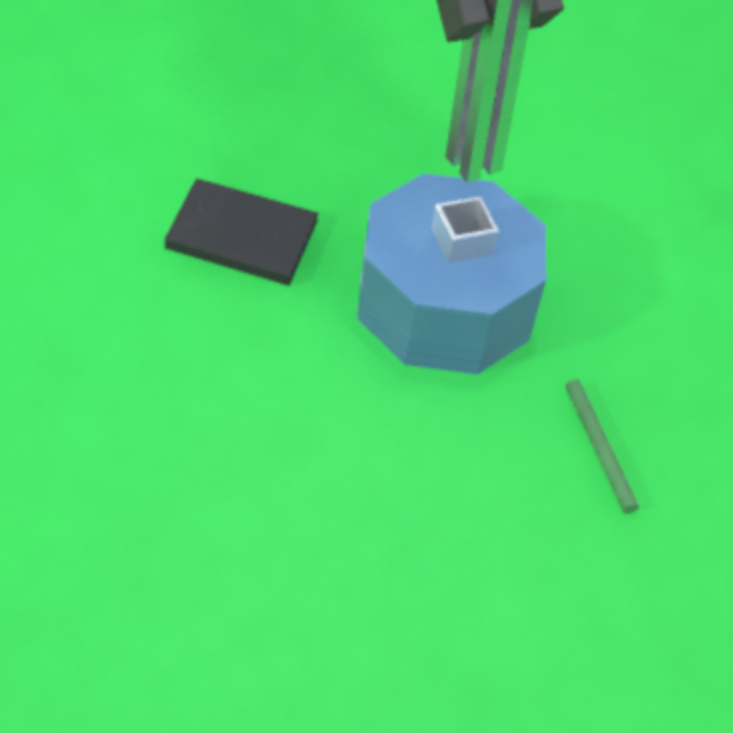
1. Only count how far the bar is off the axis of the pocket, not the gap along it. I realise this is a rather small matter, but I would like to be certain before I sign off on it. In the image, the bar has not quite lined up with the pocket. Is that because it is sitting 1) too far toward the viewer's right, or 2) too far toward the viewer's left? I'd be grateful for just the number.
2

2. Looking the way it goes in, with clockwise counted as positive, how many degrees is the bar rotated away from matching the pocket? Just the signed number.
-11

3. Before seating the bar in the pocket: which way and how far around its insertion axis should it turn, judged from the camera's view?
clockwise 11°

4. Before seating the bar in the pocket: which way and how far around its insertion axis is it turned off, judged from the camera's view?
counterclockwise 11°

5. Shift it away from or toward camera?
Toward

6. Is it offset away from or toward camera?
Away

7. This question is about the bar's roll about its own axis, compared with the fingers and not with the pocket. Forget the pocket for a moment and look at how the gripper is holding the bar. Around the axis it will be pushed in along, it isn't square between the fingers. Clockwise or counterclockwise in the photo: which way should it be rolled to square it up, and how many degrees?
clockwise, 11 degrees

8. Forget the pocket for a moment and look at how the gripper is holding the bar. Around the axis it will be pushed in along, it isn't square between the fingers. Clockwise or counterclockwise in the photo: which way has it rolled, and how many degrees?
counterclockwise, 11 degrees
